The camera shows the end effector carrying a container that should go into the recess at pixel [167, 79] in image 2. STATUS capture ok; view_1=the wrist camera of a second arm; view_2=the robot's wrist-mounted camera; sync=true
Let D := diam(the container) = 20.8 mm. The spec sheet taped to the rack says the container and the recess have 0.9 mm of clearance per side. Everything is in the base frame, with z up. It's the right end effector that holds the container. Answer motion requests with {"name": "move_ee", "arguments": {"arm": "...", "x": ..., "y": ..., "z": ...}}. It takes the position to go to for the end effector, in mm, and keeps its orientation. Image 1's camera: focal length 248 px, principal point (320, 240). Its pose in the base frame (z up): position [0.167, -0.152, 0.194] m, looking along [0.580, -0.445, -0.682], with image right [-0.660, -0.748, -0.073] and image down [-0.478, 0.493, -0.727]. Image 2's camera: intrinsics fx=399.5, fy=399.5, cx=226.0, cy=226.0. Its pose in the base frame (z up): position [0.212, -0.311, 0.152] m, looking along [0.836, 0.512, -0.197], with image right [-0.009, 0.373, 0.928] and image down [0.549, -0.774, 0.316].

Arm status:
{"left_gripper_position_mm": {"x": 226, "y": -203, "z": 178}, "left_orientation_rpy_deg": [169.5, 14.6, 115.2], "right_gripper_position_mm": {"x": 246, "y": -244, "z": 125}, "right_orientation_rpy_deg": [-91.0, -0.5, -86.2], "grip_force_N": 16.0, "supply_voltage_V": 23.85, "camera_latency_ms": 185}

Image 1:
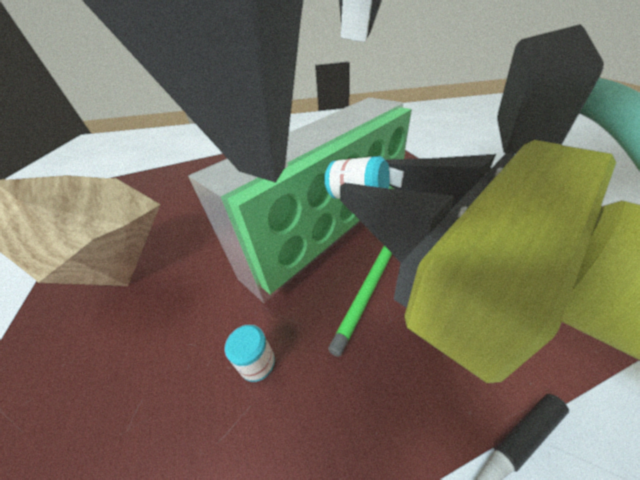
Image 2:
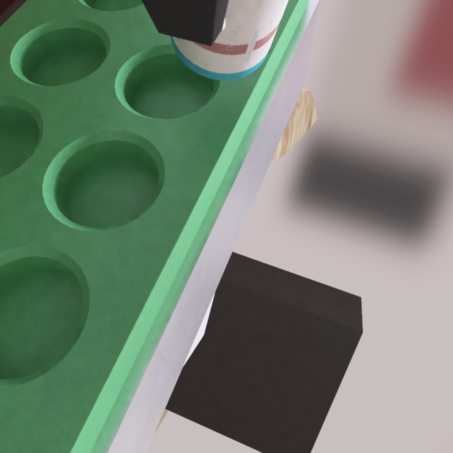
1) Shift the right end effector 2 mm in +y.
{"name": "move_ee", "arguments": {"arm": "right", "x": 246, "y": -242, "z": 125}}
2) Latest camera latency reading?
185 ms
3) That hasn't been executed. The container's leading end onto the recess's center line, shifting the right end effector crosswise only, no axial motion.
{"name": "move_ee", "arguments": {"arm": "right", "x": 246, "y": -246, "z": 112}}
